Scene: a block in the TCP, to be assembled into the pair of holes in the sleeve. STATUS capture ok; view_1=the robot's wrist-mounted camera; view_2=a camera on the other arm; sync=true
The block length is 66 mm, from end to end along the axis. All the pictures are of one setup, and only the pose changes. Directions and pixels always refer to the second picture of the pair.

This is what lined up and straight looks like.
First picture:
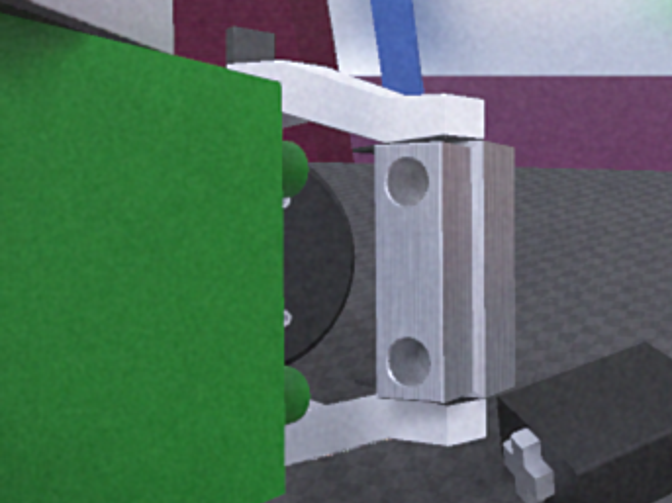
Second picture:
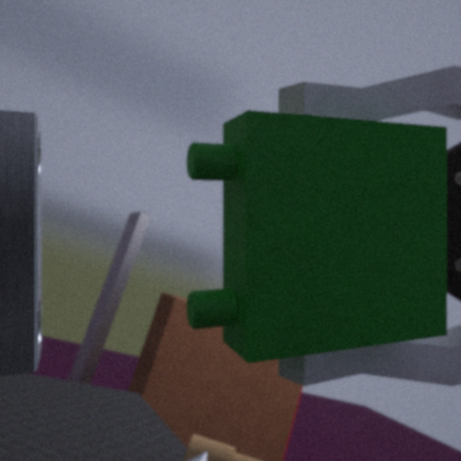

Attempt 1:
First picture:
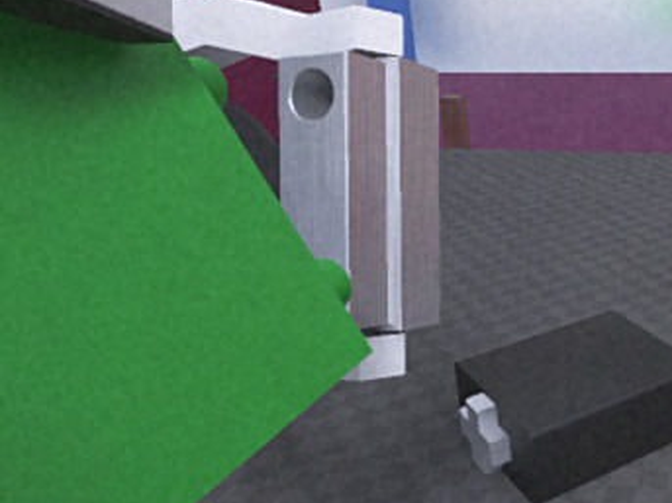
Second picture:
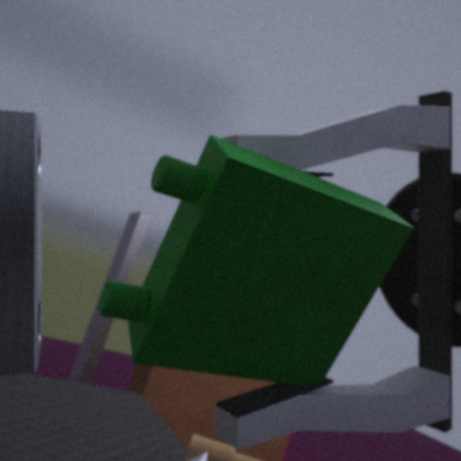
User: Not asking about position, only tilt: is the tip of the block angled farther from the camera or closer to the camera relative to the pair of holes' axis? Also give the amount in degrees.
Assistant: 7° closer
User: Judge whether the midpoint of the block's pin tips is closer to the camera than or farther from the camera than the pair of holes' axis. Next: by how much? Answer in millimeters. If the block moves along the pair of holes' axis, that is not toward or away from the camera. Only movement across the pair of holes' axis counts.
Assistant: 7.2 mm farther
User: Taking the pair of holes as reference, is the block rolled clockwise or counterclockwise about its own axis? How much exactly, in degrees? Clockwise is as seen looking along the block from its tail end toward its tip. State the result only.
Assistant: 24° counterclockwise
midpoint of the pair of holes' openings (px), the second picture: (39, 239)
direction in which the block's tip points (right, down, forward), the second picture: [-0.83, -0.29, -0.47]

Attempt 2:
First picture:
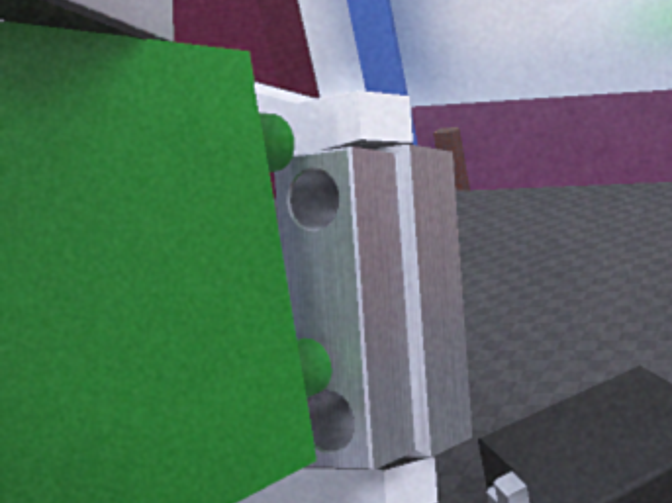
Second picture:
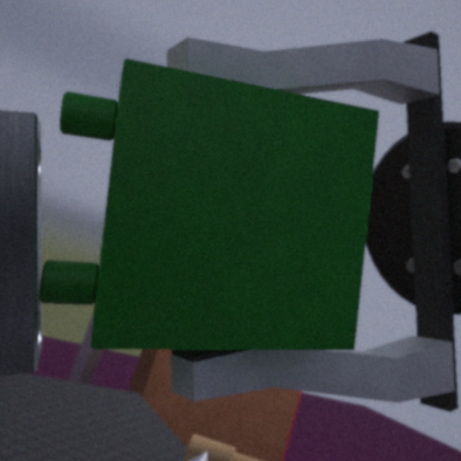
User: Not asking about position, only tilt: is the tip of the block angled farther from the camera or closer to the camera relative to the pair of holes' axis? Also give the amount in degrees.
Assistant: 3° farther
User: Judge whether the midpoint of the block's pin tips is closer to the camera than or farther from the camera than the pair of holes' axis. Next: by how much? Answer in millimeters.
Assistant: 2.3 mm closer
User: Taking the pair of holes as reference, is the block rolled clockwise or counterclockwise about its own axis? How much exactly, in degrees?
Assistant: 1° counterclockwise
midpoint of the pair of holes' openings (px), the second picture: (39, 239)
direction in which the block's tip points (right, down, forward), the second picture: [-0.93, -0.11, -0.34]

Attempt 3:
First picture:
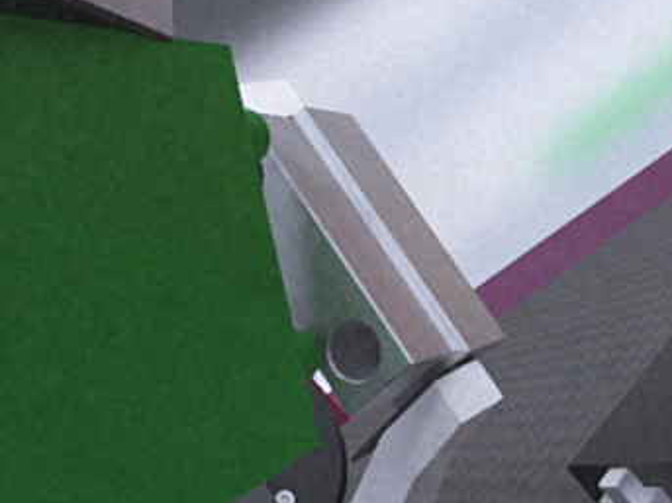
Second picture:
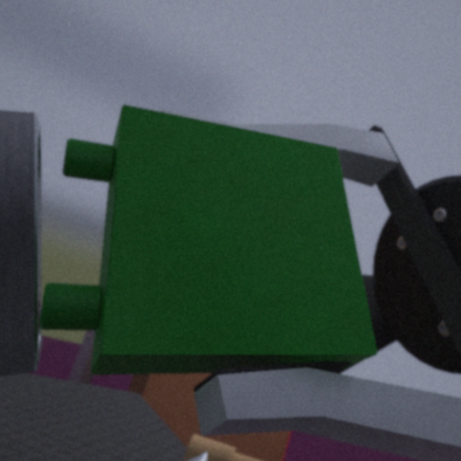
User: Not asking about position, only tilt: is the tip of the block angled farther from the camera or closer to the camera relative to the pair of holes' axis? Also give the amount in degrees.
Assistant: 1° closer
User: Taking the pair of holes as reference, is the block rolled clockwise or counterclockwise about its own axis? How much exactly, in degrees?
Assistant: 29° clockwise
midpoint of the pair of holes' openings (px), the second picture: (39, 239)
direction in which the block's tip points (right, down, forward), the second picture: [-0.91, -0.13, -0.40]

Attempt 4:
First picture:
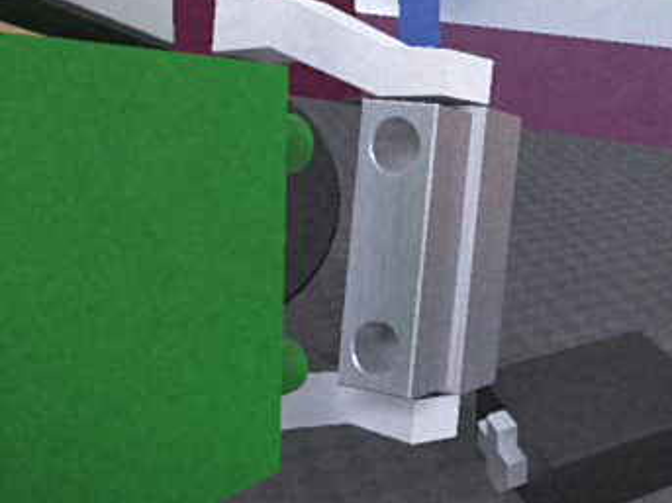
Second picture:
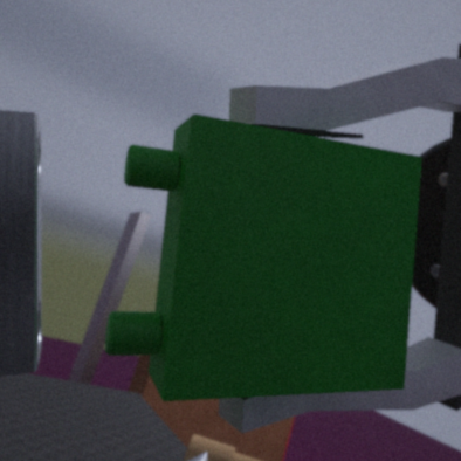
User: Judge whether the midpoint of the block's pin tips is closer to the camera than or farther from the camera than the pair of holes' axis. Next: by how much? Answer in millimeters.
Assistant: 6.0 mm closer
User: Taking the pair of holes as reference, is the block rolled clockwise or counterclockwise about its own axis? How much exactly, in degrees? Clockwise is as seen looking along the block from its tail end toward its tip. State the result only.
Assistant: 1° clockwise
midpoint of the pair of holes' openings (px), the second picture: (39, 239)
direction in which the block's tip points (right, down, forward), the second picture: [-0.91, -0.11, -0.39]

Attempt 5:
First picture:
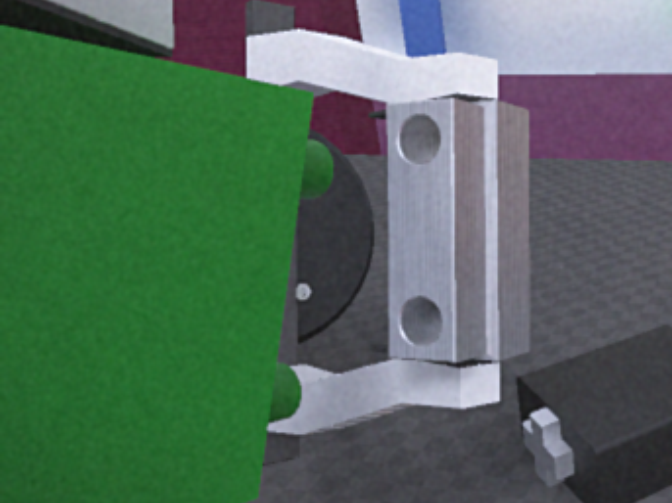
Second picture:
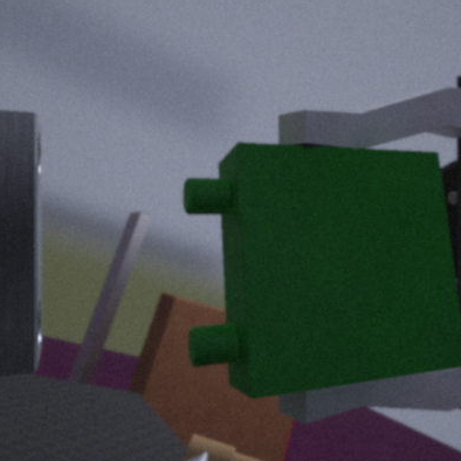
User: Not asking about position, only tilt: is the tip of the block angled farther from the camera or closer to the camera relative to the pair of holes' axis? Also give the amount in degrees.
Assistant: 2° farther
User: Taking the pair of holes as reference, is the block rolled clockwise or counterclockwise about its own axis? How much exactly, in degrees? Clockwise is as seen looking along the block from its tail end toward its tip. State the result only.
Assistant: 11° clockwise
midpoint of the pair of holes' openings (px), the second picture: (39, 239)
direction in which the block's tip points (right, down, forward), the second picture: [-0.93, 0.00, -0.36]
